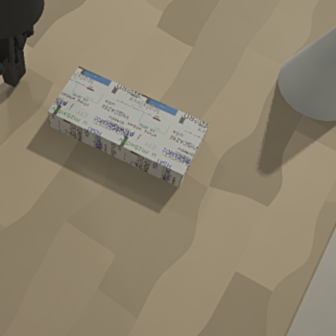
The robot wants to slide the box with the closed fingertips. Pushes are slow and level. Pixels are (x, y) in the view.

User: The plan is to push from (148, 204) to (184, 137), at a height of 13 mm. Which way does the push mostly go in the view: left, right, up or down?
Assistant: up

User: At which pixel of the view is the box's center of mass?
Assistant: (127, 125)

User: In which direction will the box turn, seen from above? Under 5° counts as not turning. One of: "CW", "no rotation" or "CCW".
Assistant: CCW
